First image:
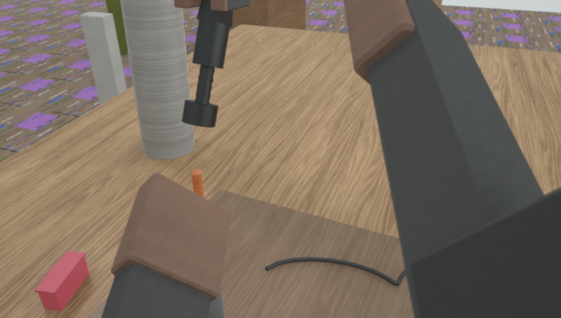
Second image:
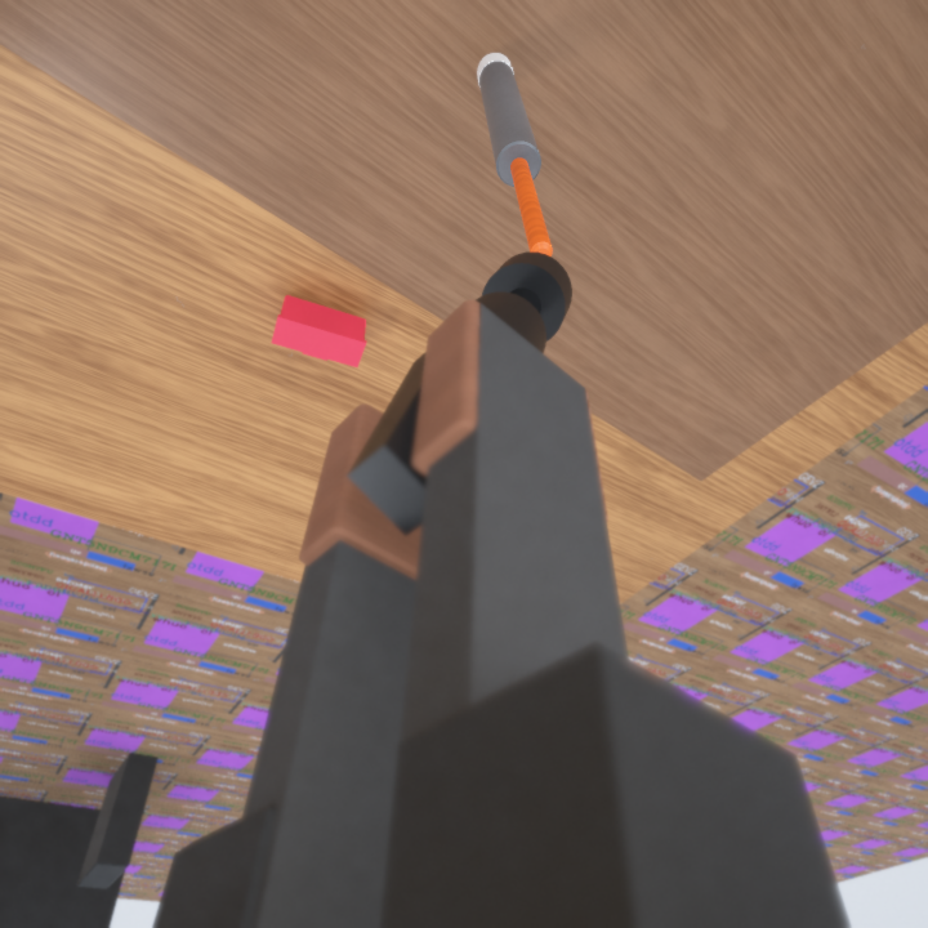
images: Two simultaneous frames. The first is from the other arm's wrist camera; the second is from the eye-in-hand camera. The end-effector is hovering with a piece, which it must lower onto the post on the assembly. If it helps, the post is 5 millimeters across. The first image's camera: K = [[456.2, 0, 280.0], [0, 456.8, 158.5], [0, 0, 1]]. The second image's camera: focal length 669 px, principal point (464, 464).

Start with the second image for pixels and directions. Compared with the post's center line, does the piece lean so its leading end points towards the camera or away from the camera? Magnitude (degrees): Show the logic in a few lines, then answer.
Leading end at (532, 292)
50 mm back along its center line: (467, 387)
If it were straight, that would be at (572, 474)
The difference has a component of 88.7 px towards the camera
At about 5.21 px/mm, that's 88.7 / 5.21 = 17.0 mm
Its rear end leans asin(17.0 / 50) = 20° that way, so its leading end points away from the camera
Answer: Away, 20°
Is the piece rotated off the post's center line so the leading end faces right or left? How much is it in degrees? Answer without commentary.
Right, 12°
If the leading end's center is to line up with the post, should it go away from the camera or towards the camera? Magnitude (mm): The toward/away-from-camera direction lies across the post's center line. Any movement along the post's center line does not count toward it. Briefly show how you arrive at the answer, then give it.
The second image: leading end at (532, 292), post at (542, 254)
The first image: leading end at (198, 124), post at (196, 170)
Let g be the gap along the axis, d the offset away from the second image's camera, and s the offset to the right in the second image
s ≈ -3.9 mm
In the second image it looks 6.4 mm out along the axis: 0.49 g + 0.87 d + 0.02 s = 6.4
In the first image it looks 21.9 mm out along the axis: 0.85 g - 0.15 d - 0.5 s = 21.9
Solving: g = 22.5 mm, d = -5.3 mm
Answer: Away, 5.3 mm
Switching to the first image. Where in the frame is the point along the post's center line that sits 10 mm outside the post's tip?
(193, 152)
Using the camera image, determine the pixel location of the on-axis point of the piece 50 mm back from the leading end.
(215, 17)
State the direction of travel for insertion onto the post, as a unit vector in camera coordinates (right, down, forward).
[0.01, 0.86, 0.51]
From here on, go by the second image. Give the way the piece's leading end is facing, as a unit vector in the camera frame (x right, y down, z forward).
[0.26, -0.47, 0.84]
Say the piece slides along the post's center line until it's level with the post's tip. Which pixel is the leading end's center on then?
(520, 239)
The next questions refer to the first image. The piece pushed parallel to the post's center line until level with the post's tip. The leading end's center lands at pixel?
(202, 164)
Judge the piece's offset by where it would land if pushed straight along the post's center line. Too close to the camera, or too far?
Too far.
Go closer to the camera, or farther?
Closer.
